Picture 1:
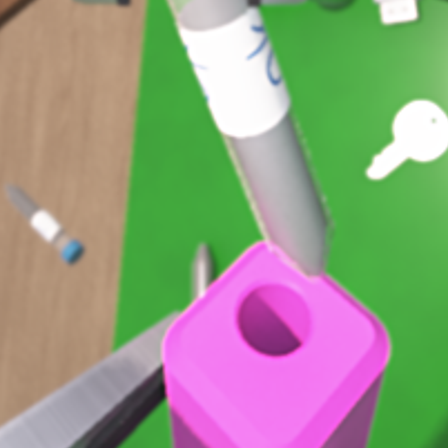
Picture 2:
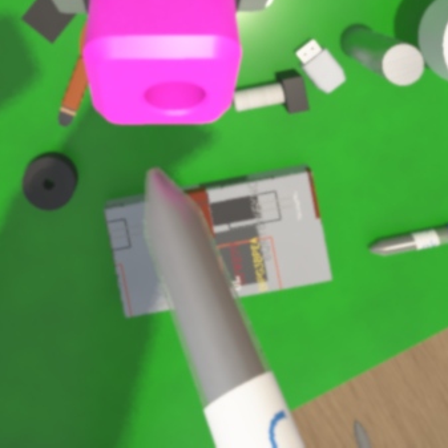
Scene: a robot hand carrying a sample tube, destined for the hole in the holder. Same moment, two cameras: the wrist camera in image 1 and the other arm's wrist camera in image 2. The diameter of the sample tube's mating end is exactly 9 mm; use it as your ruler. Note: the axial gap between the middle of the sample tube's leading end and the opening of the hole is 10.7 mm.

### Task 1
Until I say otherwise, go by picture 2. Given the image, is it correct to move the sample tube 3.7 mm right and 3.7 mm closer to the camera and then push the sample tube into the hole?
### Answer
Not yet. Tilt the sample tube's tail end 21.3° left and 3.7° farther from the camera, pivoting on its tip. Then make that move, and slide it straight in.

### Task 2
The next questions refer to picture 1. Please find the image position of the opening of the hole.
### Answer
[274, 316]

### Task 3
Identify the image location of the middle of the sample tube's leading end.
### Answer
[316, 276]

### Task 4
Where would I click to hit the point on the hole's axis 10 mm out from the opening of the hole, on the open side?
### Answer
[276, 279]

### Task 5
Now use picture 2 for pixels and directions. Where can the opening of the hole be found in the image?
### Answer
[174, 98]

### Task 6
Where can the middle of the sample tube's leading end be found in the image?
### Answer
[152, 171]

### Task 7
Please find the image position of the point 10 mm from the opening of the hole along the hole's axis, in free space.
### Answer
[176, 157]

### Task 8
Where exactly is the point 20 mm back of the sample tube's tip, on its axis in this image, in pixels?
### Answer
[206, 309]

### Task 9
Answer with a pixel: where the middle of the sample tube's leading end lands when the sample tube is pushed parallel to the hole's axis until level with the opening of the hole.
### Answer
[153, 109]

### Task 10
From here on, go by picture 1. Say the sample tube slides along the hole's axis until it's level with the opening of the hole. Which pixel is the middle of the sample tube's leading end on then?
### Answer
[311, 316]
